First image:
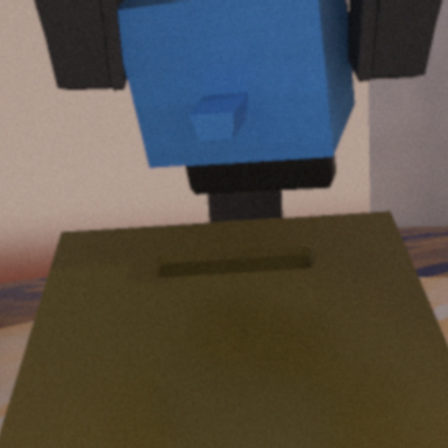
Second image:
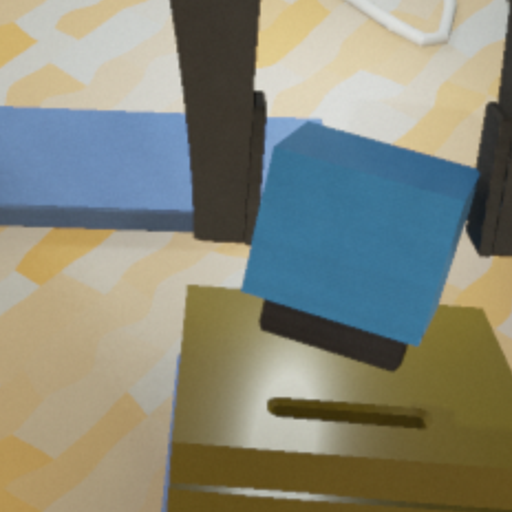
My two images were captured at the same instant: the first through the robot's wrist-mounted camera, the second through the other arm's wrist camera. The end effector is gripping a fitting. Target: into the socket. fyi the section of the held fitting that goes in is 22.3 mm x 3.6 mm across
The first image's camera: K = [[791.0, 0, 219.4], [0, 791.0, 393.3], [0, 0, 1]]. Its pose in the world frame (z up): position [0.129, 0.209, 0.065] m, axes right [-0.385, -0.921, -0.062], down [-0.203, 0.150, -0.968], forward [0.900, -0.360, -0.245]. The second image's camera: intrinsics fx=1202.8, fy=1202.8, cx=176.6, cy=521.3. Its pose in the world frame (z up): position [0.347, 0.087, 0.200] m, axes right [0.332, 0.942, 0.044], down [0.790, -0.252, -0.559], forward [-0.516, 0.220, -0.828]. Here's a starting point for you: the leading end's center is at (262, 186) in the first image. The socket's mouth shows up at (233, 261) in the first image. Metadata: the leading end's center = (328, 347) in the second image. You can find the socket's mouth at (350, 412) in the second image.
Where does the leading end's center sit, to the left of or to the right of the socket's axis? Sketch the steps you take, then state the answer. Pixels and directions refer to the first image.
Leading end at (262, 186), socket at (233, 261)
Gap along the axis ≈ 11.4 mm
Pushed straight in, it lands at (264, 254)
Its miss has a component of 31.1 px to the right
Scale that way ≈ 6.28 px/mm
Offset = 31.1 / 6.28 = 5.0 mm
Answer: Right
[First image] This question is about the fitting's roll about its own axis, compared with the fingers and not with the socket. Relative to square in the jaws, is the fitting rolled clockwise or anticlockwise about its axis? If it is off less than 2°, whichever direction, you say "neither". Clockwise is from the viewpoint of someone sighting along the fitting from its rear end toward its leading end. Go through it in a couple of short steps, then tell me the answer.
Across its leading end, its midline runs from (197, 190) to (332, 183)
Square in the fingers, that would run from (193, 199) to (332, 174)
So it's rolled about 17° clockwise
Answer: Clockwise
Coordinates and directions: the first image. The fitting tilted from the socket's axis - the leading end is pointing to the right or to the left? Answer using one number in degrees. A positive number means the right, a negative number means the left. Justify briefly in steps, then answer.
Leading end at (262, 186)
20 mm back along its center line: (241, 49)
If it were straight, that would be at (258, 47)
The difference has a component of 17.6 px to the left
At about 7.38 px/mm, that's 17.6 / 7.38 = 2.4 mm
Its rear end leans asin(2.4 / 20) = 7° that way, so its leading end points to the right
Answer: 7
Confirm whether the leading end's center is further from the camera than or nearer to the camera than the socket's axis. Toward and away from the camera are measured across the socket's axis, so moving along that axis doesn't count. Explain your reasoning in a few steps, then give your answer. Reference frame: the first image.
The first image: leading end at (262, 186), socket at (233, 261)
The second image: leading end at (328, 347), socket at (350, 412)
Let g be the gap along the axis, d the offset away from the first image's camera, and s the offset to the right in the first image
s ≈ 5.0 mm
In the first image it looks 10.9 mm out along the axis: 0.88 g + 0.48 d - 0.01 s = 10.9
In the second image it looks 9.2 mm out along the axis: 0.9 g - 0.43 d - 0.05 s = 9.2
Solving: g = 11.4 mm, d = 1.9 mm
Answer: Further
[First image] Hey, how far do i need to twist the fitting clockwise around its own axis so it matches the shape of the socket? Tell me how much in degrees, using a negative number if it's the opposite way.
-17
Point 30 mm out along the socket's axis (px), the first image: (222, 64)
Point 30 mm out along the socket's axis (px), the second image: (380, 226)
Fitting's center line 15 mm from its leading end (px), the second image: (355, 253)
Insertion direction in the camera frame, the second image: [-0.07, 0.85, 0.53]
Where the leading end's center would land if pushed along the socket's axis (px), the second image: (319, 415)
